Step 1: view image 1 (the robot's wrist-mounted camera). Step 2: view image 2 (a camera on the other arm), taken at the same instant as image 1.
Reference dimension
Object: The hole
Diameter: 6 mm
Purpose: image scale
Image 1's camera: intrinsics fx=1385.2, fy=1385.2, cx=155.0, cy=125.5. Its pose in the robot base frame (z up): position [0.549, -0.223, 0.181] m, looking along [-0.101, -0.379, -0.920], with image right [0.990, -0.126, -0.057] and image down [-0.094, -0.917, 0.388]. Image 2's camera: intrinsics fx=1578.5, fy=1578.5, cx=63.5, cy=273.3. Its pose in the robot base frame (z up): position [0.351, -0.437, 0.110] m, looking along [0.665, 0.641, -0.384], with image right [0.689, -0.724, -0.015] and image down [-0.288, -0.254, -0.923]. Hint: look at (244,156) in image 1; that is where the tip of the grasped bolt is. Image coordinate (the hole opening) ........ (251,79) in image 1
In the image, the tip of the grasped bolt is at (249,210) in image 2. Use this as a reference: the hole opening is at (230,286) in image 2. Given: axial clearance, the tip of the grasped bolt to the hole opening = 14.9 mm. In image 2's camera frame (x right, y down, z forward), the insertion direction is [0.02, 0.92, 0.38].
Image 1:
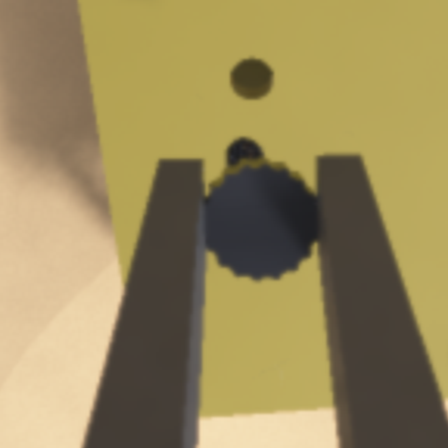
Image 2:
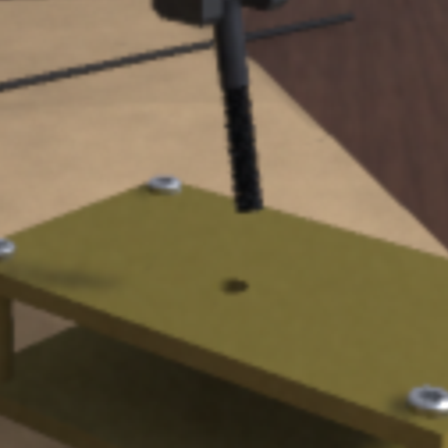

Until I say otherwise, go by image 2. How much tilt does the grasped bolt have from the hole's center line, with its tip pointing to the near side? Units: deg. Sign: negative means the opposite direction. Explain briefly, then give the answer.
If it were straight, the grasped bolt would be seen about 70° from end-on
It's seen about 81° from end-on
Its tail end leans 81 - 70 = 11° to the far side, so its tip points to the near side
Answer: 11

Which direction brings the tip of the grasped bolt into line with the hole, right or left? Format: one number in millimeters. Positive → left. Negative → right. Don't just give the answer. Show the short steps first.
Tip at (249,210), hole at (230,286)
Gap along the axis ≈ 14.9 mm
Pushed straight in, it lands at (246,295)
Its miss has a component of 16.3 px right
Scale that way ≈ 6.09 px/mm
Offset = 16.3 / 6.09 = 2.7 mm
Answer: 2.7

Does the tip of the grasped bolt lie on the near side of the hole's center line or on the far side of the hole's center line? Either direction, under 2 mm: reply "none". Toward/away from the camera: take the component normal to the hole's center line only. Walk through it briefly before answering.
Image 2: tip at (249,210), hole at (230,286)
Image 1: tip at (244,156), hole at (251,79)
Let g be the gap along the axis, d the offset away from image 2's camera, and s the offset to the right in image 2
s ≈ 2.7 mm
In image 2 it looks 12.2 mm out along the axis: 0.92 g + 0.39 d = 12.2
In image 1 it looks 9.6 mm out along the axis: 0.36 g - 0.62 d + 0.7 s = 9.6
Solving: g = 14.9 mm, d = -3.8 mm
Answer: Near side
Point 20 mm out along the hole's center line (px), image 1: (253,138)
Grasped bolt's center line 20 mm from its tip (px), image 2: (234,86)
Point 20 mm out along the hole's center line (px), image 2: (234,172)
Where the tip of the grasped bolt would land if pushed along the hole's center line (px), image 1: (244,111)

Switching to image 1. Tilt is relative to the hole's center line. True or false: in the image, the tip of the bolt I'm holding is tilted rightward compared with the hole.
False

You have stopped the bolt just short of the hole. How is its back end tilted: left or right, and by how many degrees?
Right, 3°
